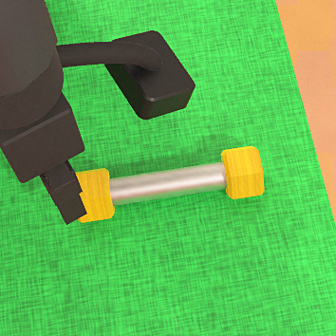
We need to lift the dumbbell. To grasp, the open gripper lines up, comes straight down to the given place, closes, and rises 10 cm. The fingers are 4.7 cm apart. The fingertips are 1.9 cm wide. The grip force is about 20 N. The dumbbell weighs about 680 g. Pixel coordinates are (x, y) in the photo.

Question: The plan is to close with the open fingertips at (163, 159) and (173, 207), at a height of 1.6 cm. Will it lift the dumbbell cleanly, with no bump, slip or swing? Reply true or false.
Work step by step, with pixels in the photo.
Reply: Way in: clear.
The fingers overlap it by 1.7 cm from their tips.
Width at the pads: 2.4 cm
Once gripped, the pads press on it head-on.
Weight: about 680 g
Center of mass: (168, 183), 0.0 cm horizontally from the middle of where it's gripped
The pads can hold that.
Answer: true
